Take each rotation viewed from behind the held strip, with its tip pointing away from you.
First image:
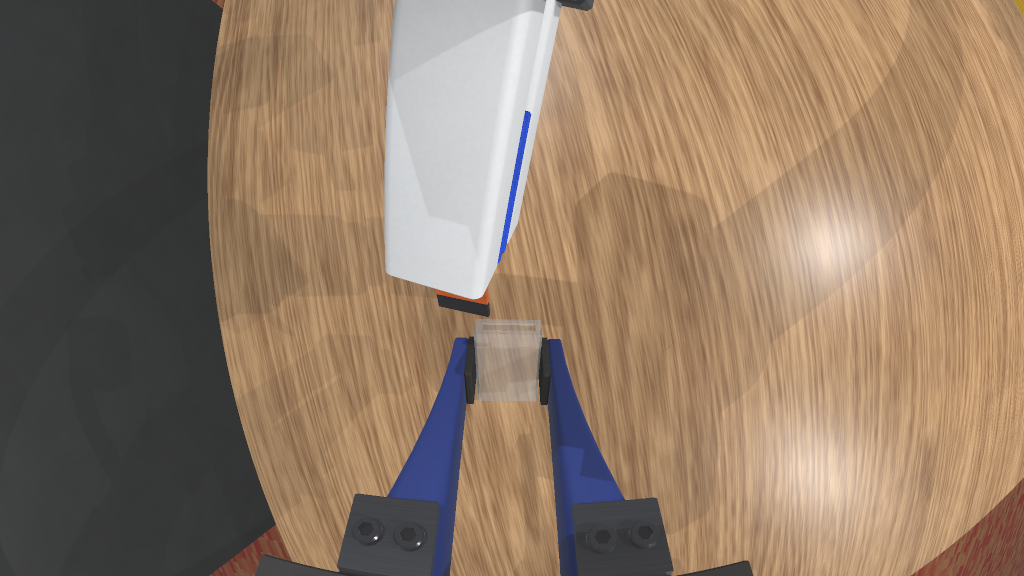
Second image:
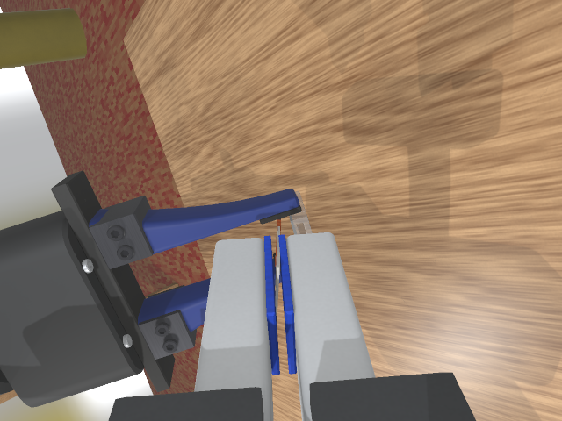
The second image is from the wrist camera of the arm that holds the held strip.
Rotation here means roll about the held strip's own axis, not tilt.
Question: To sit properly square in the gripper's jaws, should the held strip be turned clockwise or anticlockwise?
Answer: anticlockwise

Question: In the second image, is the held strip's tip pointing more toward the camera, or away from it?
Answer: away
